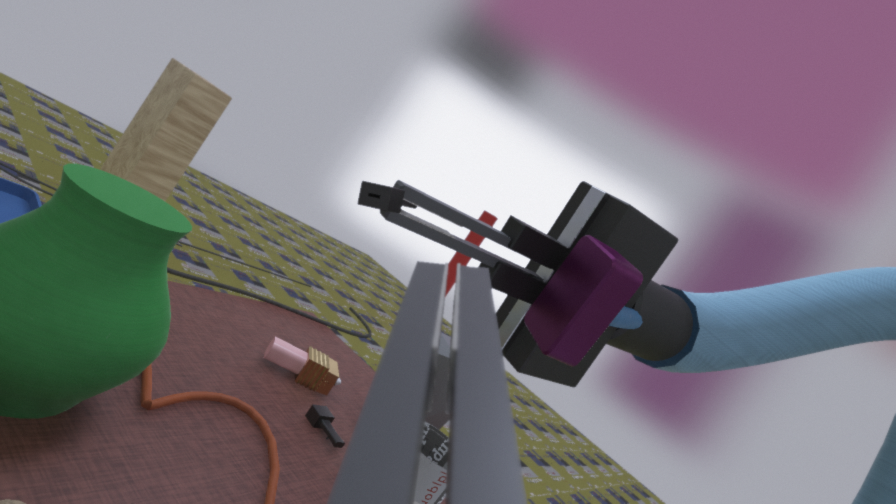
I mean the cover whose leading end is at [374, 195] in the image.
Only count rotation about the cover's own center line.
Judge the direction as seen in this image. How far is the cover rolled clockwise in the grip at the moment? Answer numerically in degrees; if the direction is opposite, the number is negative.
-20
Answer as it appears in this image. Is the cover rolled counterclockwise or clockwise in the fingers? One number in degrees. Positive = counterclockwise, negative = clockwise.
20
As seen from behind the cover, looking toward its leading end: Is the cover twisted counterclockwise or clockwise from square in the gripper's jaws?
clockwise
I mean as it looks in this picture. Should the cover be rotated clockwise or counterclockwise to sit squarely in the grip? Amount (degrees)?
20° clockwise
